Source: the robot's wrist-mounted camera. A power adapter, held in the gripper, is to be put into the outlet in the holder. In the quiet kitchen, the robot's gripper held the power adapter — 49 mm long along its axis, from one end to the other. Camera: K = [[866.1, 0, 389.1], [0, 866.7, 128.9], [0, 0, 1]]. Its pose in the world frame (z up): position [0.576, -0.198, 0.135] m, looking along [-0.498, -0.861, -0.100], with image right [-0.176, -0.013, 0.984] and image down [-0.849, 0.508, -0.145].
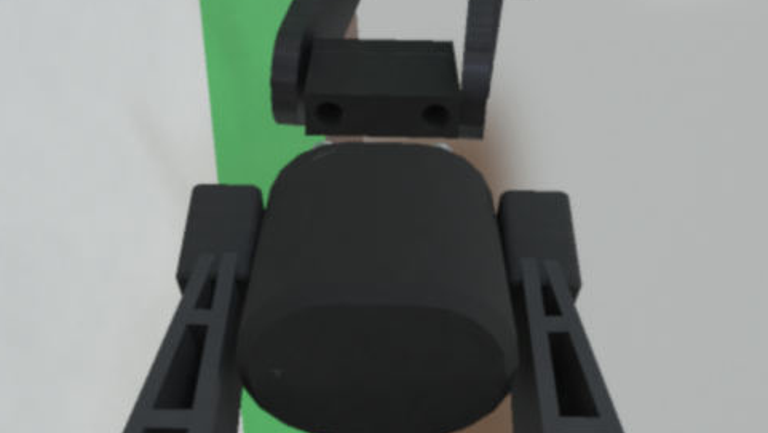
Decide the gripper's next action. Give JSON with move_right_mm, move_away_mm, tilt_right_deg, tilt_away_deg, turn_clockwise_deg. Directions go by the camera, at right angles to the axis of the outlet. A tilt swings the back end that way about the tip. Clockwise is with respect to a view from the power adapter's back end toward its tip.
{"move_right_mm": 0.0, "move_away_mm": 0.0, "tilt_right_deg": 0, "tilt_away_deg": 0, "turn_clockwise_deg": 0}
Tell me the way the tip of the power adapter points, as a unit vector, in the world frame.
[0.01, -1.00, -0.01]
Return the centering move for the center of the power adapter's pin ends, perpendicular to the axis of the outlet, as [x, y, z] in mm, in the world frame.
[0.0, 0.0, 0.0]
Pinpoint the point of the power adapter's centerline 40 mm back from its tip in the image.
(378, 320)
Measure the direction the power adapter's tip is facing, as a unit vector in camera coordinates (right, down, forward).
[0.00, -0.51, 0.86]
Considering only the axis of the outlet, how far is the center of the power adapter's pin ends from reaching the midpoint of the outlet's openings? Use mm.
11.8 mm
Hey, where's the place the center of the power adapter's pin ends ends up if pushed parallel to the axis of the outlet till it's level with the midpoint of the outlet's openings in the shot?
(382, 116)
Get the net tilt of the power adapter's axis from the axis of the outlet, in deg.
0.3°
